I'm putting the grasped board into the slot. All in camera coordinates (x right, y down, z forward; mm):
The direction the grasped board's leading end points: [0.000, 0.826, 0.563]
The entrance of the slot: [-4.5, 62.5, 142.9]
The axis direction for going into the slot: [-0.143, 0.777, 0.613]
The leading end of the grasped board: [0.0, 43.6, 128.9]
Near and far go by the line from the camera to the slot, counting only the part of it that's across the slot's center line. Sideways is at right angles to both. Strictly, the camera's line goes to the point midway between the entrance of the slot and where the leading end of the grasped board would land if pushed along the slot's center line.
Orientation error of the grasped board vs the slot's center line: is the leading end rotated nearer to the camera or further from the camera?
Nearer
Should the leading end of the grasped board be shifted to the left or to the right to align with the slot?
Left
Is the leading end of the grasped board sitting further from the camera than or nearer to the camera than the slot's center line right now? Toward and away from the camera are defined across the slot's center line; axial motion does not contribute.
Further
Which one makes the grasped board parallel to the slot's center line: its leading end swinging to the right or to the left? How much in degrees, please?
Left, 9°
